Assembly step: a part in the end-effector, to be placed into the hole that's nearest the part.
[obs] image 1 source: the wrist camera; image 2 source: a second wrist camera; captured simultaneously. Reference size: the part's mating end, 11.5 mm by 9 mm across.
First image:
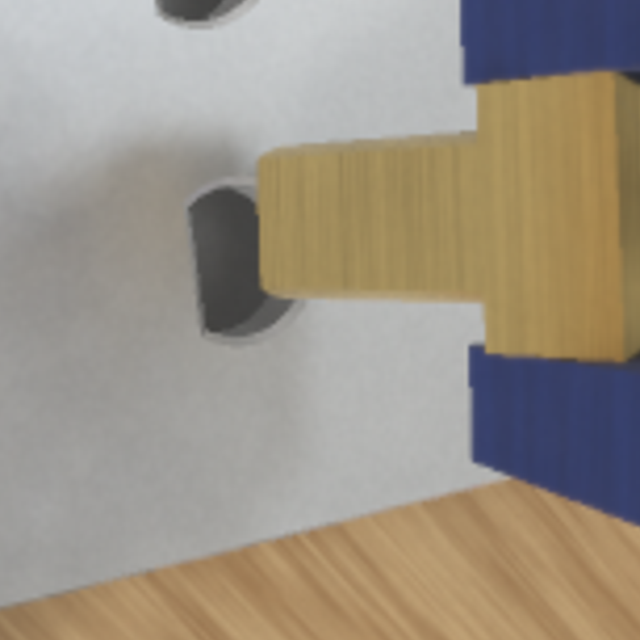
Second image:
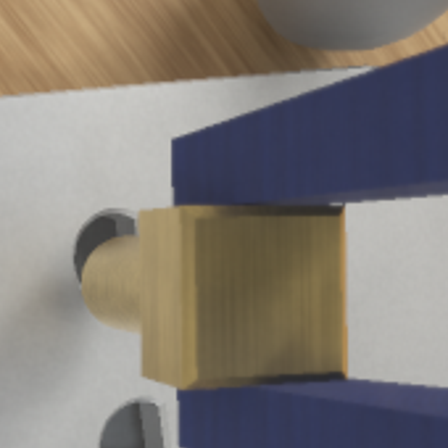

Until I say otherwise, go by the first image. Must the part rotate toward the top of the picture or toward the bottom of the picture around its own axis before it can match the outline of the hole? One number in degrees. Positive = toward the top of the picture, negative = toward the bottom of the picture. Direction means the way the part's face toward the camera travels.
-7
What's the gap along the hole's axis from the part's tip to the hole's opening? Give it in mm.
5 mm
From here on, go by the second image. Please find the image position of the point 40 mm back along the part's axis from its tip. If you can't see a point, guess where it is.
[256, 294]
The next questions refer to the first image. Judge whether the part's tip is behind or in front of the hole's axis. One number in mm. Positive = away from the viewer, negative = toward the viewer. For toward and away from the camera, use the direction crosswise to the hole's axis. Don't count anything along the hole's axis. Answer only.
2
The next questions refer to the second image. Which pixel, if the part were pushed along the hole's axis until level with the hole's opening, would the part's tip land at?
[105, 283]
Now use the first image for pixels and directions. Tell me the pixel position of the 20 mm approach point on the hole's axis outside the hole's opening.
[359, 269]
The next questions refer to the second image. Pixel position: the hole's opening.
[118, 259]
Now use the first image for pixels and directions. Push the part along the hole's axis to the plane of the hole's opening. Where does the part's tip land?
[262, 221]
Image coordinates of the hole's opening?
[240, 261]
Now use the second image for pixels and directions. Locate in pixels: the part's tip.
[125, 283]
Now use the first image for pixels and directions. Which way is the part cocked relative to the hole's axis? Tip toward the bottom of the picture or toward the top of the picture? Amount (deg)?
down, 2°
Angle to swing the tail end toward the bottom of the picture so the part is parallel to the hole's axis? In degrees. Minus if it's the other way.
2
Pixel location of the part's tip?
[292, 222]
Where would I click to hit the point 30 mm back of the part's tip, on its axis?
[572, 214]
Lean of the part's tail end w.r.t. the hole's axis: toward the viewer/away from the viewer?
away
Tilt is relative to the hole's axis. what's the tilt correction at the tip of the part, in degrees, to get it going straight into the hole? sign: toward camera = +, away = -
-11°
